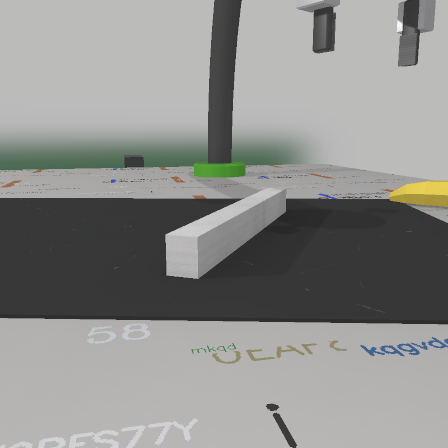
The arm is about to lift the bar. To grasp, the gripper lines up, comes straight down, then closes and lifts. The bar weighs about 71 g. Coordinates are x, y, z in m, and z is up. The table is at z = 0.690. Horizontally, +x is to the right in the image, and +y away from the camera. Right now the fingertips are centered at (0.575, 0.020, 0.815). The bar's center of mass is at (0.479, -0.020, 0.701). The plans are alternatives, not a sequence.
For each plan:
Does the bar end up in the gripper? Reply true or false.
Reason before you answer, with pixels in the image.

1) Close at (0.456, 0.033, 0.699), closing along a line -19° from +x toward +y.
Open fingertips: (157, 206) and (274, 213)
Their height above the table: 0.009 m
Way in: clear.
The fingers overlap it by 0.012 m from their tips.
Width at the pads: 0.021 m
Once gripped, the pads press on it head-on.
Weight: about 71 g
Center of mass: (243, 219), 0.043 m horizontally from the middle of where it's gripped
The pads can hold that.
Answer: true

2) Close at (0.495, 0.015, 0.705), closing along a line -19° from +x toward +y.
Open fingertips: (201, 203) and (329, 209)
Their height above the table: 0.015 m
Way in: clear.
The fingers overlap it by 0.007 m from their tips.
Width at the pads: 0.017 m
Once gripped, the pads press on it head-on.
Weight: about 71 g
Center of mass: (243, 219), 0.038 m horizontally from the middle of where it's gripped
The pads can hold that.
Answer: true

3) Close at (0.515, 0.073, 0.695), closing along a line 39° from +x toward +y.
Open fingertips: (236, 212) and (315, 201)
Their height above the table: 0.005 m
Way in: clear.
The fingers overlap it by 0.016 m from their tips.
They meet a corner or a slope.
That's too steep for friction to hold.
Answer: false

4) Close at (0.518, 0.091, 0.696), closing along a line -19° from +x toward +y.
Open fingertips: (229, 200) and (335, 205)
Their height above the table: 0.006 m
Way in: clear.
Between the pads: nothing. They close 0.005 m to the side of it.
Answer: false

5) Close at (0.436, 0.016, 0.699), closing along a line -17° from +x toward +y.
Open fingertips: (129, 210) and (251, 216)
Their height above the table: 0.009 m
Way in: a finger hits the bar at (253, 199).
Answer: false

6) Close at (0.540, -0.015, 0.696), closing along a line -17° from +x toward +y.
Open fingertips: (257, 220) and (403, 228)
Their height above the table: 0.006 m
Way in: a finger hits the bar at (255, 202).
Answer: false
